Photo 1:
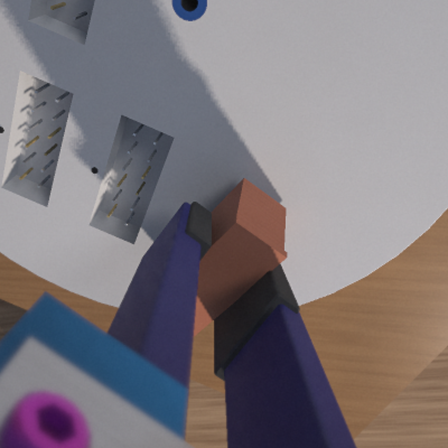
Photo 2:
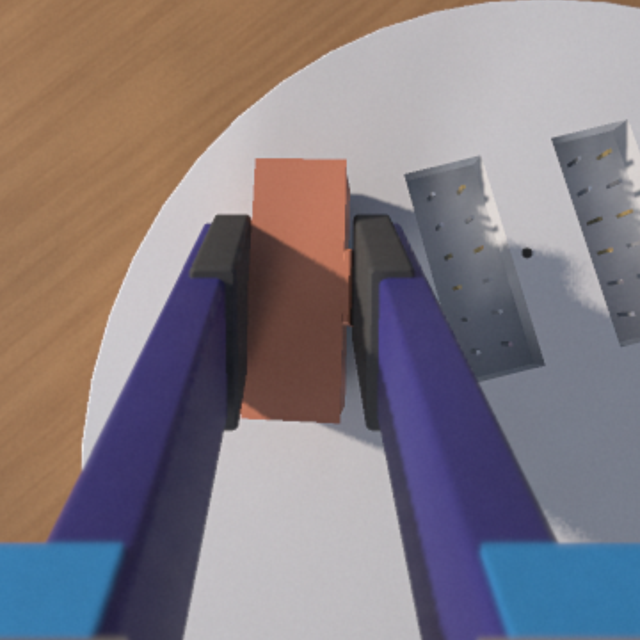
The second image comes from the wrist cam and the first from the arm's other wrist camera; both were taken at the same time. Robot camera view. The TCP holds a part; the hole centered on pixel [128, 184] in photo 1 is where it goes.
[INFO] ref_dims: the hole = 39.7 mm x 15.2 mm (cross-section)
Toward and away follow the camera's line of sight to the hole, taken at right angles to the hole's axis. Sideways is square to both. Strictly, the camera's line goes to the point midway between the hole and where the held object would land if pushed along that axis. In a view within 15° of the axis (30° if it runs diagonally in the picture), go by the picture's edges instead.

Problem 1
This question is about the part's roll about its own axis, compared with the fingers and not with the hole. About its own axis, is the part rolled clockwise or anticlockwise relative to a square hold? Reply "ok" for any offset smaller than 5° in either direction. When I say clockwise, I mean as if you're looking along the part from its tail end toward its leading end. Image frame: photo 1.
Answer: ok
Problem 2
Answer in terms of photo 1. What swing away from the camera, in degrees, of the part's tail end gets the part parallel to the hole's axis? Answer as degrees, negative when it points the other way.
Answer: -1
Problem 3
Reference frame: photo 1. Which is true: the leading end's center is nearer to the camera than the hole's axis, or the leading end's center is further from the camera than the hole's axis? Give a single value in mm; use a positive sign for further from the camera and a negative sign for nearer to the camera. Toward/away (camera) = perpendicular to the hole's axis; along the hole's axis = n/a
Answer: 1
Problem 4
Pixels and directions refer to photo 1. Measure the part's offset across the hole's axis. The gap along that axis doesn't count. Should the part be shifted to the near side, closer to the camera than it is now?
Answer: Yes
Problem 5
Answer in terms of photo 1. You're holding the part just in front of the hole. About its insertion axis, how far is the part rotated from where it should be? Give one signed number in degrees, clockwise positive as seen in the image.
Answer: +16°
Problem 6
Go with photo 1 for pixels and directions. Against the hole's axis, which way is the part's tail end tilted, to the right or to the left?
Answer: right
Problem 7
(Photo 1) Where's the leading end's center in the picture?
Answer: (222, 235)
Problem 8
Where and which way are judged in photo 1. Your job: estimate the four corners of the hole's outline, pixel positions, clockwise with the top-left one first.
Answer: (121, 114), (174, 137), (134, 244), (88, 225)
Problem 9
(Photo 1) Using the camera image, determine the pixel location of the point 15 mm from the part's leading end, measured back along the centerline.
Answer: (214, 270)
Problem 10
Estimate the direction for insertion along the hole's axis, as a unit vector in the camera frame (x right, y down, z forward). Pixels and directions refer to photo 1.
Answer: [0.19, -0.47, 0.86]
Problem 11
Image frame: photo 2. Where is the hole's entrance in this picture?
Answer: (472, 266)
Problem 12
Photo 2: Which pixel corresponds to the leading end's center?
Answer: (308, 292)
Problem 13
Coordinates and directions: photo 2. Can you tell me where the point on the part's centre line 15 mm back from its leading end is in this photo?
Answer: (299, 286)
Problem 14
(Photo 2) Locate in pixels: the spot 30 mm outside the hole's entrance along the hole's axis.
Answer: (506, 250)
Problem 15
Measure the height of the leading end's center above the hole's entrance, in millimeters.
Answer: 1
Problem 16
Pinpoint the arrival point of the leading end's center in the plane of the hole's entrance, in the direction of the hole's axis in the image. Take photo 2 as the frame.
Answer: (308, 292)
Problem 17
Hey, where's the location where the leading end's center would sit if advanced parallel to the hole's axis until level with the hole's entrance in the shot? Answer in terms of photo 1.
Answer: (222, 233)
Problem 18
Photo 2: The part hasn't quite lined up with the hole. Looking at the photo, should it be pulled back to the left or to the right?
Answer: It should be pulled back to the right.
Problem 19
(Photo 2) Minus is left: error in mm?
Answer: -30 mm
